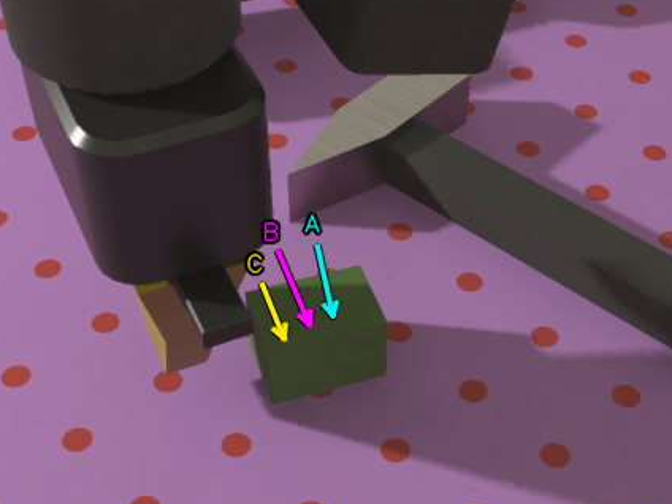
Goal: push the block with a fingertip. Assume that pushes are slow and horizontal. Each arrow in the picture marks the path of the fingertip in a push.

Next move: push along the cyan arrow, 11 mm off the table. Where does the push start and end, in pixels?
From (317, 245) to (332, 316)

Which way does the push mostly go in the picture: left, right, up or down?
down

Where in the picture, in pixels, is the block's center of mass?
(316, 334)

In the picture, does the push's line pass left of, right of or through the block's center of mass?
Right of it

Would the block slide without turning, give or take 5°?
No
